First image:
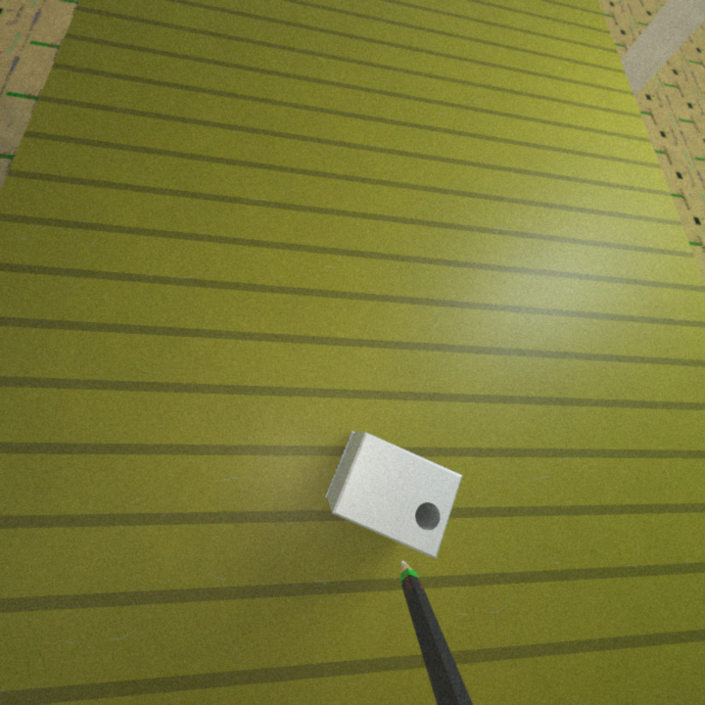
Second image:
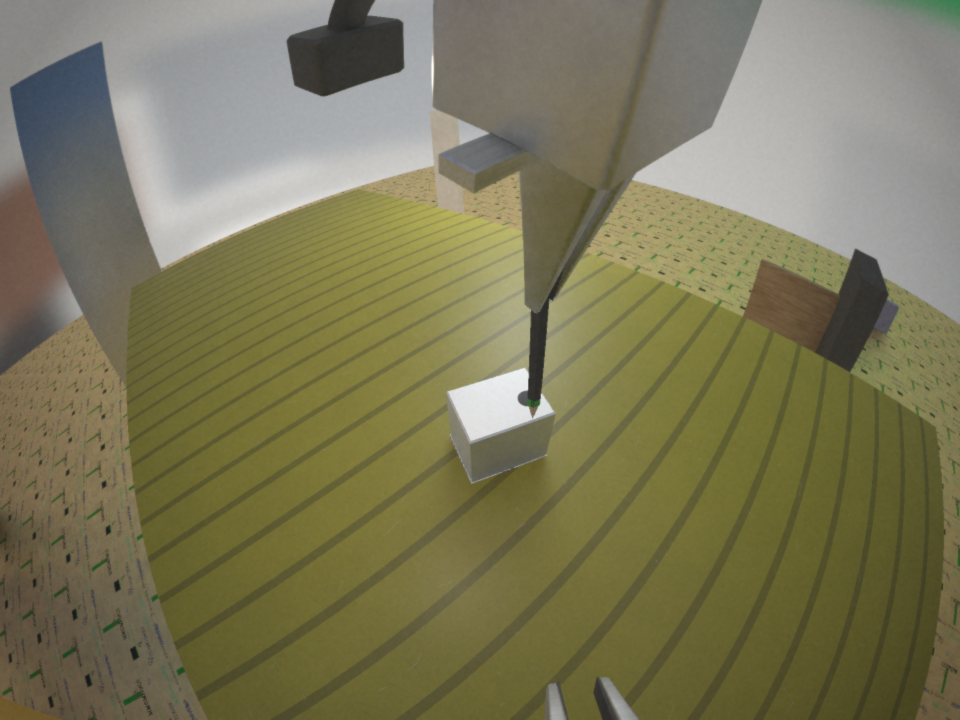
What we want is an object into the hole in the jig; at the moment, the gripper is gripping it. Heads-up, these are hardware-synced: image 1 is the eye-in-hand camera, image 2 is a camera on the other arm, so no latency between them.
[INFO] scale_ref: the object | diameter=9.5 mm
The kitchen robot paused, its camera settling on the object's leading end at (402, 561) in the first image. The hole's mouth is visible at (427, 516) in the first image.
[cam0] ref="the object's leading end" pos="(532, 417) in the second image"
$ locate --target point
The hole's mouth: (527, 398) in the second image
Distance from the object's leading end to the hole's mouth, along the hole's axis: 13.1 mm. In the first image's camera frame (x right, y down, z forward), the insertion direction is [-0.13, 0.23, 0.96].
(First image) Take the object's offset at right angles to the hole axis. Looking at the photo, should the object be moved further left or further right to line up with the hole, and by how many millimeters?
Further right, 19.7 mm

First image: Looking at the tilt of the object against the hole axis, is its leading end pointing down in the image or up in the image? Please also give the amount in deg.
2° up

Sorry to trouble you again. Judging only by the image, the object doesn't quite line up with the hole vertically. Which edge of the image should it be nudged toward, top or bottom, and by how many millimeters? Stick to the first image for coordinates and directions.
Top, 19.4 mm

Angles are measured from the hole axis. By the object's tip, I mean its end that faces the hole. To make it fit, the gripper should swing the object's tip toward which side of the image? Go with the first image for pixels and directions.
Left

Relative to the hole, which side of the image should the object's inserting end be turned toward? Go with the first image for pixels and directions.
Left
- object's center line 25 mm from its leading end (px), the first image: (410, 582)
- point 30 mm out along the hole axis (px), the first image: (447, 529)
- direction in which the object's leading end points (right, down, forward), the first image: [0.00, 0.20, 0.98]
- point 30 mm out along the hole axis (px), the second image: (531, 370)
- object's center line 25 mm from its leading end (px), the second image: (534, 397)
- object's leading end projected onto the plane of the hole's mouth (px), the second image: (530, 428)
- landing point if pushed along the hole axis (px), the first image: (396, 553)
